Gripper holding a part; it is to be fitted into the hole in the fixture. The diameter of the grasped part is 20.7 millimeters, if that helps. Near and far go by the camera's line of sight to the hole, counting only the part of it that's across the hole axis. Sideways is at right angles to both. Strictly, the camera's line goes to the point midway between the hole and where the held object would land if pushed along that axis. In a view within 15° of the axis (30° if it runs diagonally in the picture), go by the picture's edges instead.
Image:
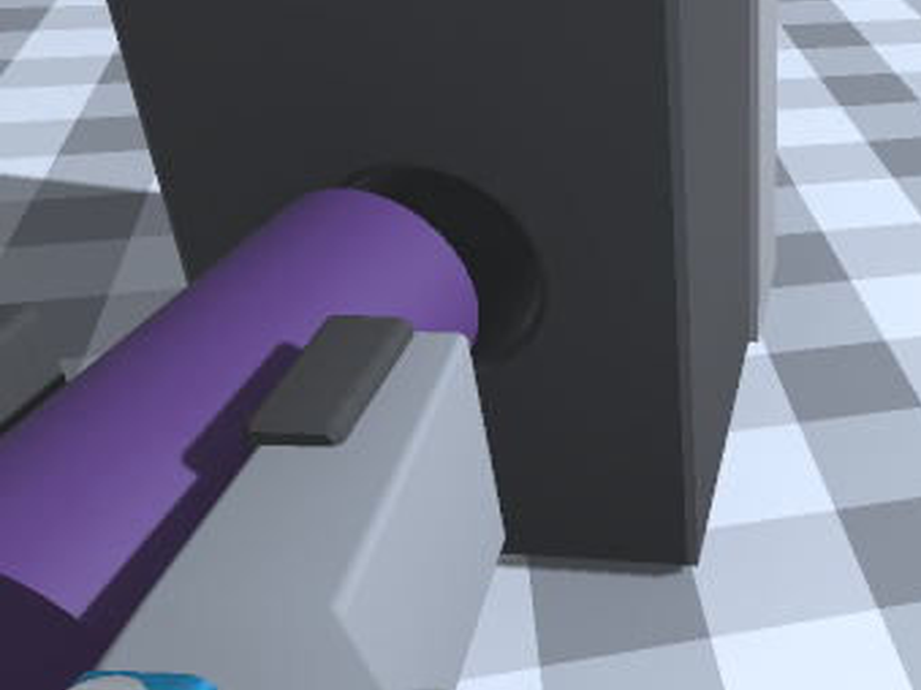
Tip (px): (371, 290)
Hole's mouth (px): (429, 273)
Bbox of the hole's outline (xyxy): [319, 172, 537, 365]
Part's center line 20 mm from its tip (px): (252, 412)
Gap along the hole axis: 4 mm
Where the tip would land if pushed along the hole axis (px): (388, 268)
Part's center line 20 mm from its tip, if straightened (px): (280, 412)
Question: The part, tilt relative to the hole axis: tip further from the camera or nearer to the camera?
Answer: Nearer
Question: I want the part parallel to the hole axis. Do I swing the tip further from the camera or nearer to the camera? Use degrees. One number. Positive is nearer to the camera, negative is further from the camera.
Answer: -5
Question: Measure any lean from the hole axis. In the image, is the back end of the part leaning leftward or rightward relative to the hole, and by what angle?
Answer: Leftward, 5°
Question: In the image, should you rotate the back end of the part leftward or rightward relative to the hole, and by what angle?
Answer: Rightward, 5°
